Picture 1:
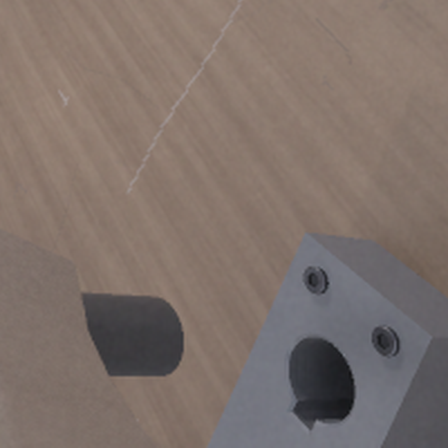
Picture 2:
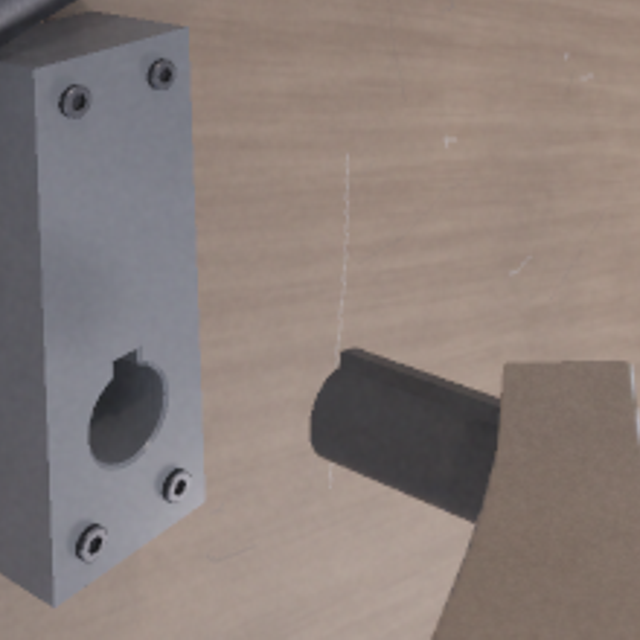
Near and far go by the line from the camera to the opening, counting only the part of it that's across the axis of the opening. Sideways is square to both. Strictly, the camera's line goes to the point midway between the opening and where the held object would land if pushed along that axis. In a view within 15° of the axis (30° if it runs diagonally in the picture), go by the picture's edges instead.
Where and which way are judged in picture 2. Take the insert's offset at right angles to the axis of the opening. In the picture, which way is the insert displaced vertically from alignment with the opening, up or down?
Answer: Up
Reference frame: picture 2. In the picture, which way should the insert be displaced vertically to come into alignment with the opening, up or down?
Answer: Down
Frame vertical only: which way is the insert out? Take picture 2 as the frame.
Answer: Toward the top
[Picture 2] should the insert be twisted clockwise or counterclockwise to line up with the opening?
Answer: counterclockwise
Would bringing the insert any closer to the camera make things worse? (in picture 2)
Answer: No
